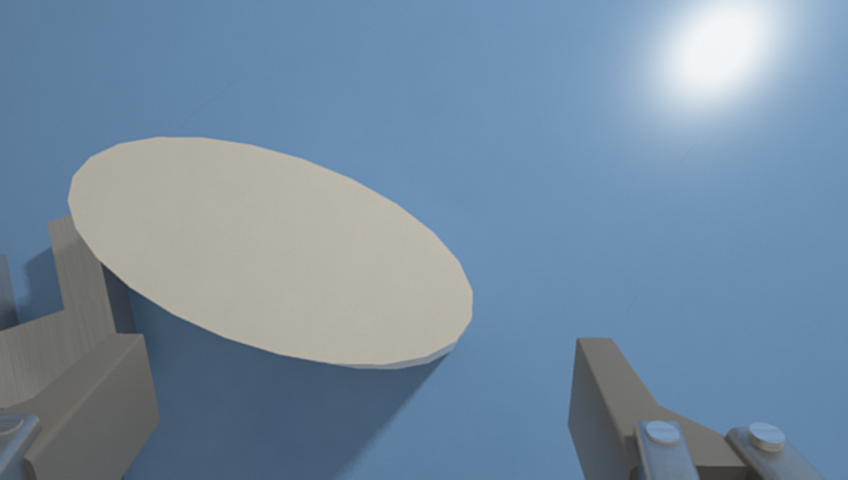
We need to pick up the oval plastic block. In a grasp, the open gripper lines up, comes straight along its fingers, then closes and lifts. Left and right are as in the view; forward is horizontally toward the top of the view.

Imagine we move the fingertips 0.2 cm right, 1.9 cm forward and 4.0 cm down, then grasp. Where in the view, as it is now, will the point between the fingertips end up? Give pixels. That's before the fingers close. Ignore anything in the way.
[388, 313]

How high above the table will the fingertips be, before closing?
2.6 cm

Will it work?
No.

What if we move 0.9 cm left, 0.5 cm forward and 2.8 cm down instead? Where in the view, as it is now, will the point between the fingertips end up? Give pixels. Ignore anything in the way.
[339, 361]

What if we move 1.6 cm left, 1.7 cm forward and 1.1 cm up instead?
[277, 292]
